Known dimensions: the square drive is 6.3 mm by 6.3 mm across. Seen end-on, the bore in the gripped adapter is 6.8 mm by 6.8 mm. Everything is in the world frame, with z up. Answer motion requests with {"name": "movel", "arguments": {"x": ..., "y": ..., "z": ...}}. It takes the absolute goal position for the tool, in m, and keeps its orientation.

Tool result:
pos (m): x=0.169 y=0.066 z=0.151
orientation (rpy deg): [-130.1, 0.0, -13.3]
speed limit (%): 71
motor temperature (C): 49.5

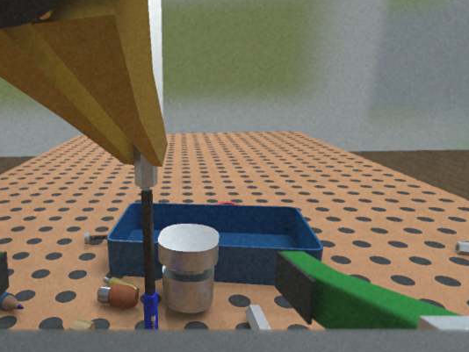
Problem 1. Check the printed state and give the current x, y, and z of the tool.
x=0.169 y=0.066 z=0.151
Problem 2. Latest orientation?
[-130.1, 0.0, -13.3]
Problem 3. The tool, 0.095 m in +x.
{"name": "movel", "arguments": {"x": 0.264, "y": 0.066, "z": 0.151}}
